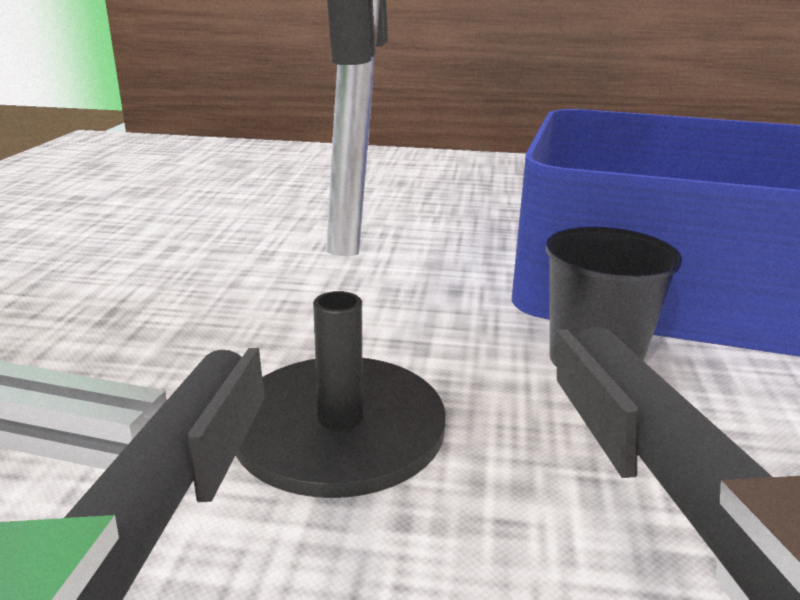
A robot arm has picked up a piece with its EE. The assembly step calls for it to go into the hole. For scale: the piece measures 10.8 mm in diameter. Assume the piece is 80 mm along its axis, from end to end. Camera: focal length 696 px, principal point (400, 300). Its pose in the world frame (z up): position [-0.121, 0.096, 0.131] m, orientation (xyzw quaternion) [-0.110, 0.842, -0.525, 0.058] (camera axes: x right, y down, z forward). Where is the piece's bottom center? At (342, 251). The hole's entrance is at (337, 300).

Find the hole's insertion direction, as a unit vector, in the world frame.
[0.00, 0.00, -1.00]
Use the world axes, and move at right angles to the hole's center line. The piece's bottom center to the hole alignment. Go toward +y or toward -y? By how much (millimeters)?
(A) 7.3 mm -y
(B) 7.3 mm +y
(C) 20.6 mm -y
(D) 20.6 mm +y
B
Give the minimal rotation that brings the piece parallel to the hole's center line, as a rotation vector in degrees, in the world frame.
[-7, 3, 0]
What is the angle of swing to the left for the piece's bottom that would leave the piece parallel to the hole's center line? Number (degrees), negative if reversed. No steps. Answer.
-5
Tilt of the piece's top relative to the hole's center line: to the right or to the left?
Right
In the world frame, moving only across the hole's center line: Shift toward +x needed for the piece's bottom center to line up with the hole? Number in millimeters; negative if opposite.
-0.5
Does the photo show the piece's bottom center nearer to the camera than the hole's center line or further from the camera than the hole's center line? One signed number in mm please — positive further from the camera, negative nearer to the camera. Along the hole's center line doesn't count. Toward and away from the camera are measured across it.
7.0
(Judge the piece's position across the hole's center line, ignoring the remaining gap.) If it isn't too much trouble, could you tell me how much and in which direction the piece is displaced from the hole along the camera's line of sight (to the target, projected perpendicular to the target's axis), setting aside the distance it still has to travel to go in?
7.0 mm away from the camera
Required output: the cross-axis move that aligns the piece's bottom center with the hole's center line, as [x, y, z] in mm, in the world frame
[-0.5, 7.3, 0.0]
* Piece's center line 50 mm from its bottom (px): (354, 88)
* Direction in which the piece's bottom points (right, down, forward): [-0.10, 0.93, 0.35]
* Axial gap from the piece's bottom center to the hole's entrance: 14.2 mm
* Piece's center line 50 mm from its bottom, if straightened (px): (339, 90)
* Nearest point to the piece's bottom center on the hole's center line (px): (336, 259)
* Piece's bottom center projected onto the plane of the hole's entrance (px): (343, 291)
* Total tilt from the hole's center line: 7°
